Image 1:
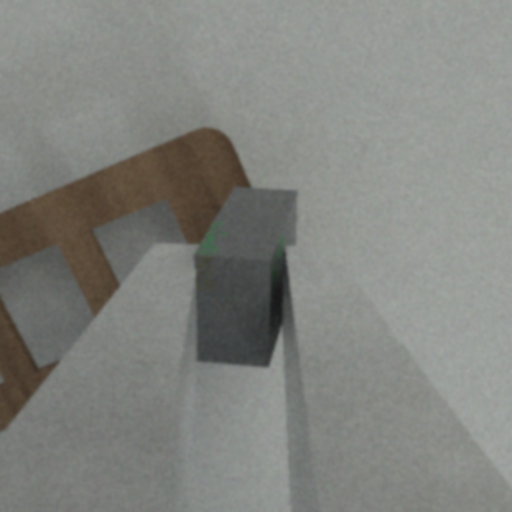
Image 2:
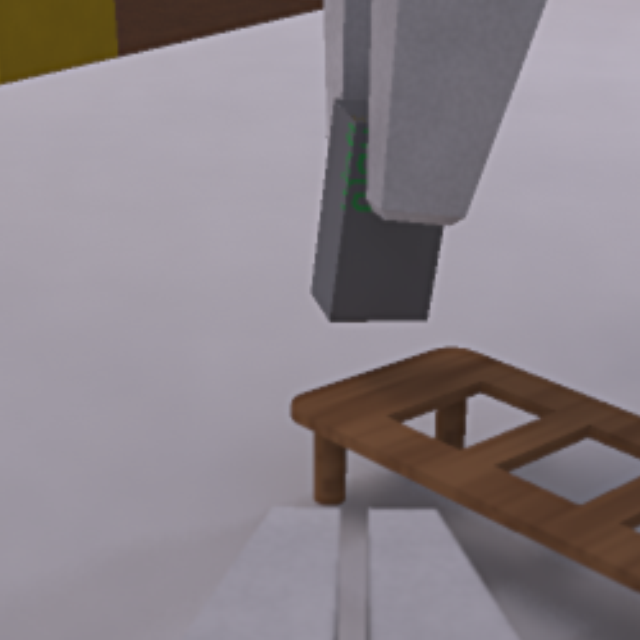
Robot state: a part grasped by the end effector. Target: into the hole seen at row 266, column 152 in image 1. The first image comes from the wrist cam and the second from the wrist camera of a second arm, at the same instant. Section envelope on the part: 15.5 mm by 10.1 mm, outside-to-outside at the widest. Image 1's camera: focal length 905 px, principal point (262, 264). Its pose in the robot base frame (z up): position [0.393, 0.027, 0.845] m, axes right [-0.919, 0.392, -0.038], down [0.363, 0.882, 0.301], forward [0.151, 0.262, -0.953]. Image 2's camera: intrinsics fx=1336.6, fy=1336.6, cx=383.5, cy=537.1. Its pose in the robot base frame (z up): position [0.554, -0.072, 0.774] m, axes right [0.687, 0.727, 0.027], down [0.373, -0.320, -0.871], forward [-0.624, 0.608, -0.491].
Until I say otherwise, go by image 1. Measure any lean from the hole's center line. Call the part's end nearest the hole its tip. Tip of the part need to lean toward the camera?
No

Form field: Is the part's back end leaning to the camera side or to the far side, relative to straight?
The back end leans 7° to the far side.
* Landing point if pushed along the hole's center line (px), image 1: (267, 218)
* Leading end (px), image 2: (368, 307)
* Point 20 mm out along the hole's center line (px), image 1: (132, 306)
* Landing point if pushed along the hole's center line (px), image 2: (367, 369)
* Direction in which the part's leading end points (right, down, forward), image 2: [-0.14, 0.82, 0.55]

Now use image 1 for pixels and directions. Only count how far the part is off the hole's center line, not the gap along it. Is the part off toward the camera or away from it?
toward

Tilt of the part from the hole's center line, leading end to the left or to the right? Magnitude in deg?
Right, 5°

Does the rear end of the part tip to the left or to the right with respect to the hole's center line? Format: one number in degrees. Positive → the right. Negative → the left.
-5
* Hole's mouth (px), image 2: (471, 413)
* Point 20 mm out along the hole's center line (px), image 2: (480, 280)
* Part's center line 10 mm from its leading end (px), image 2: (377, 245)
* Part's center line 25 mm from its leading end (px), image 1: (238, 298)
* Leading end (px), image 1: (265, 234)
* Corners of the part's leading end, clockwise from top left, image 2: (310, 293), (405, 292), (427, 321), (329, 322)
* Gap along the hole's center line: 10.1 mm

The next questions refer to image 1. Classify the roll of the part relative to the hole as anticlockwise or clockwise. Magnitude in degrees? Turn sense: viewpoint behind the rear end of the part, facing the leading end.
Clockwise, 24°

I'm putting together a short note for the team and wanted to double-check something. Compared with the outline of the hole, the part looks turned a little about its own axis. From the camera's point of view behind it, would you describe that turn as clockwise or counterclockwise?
Clockwise

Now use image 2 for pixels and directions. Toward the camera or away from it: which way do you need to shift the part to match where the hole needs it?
Toward

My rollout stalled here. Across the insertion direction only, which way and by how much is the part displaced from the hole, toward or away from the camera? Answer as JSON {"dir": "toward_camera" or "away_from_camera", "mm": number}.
{"dir": "away_from_camera", "mm": 15.2}
